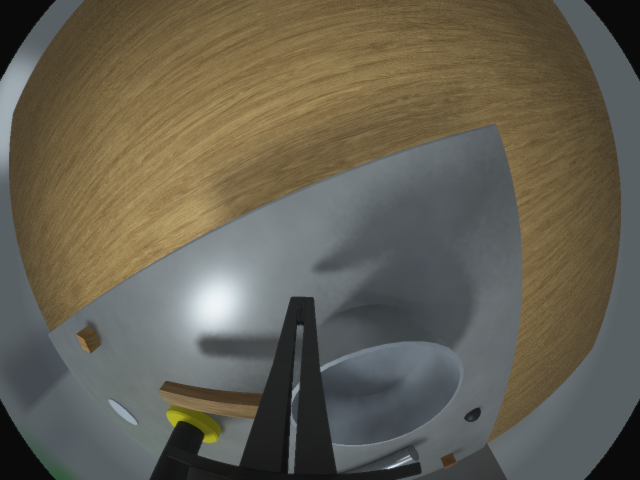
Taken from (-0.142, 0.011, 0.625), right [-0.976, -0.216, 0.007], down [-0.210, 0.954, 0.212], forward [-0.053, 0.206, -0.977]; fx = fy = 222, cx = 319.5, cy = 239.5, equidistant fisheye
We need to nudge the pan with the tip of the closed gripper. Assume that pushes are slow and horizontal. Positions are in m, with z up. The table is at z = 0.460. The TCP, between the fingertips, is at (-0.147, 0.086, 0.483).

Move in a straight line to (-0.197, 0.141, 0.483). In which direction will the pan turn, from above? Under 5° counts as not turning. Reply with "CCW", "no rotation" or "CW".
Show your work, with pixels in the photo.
The push goes from (302, 298) to (348, 363).
In the photo, it goes mostly down.
The center of mass is at (362, 377).
The push's line passes through the center of mass.
Pushing down, through the center of mass, slides it with almost no turn.
Answer: no rotation
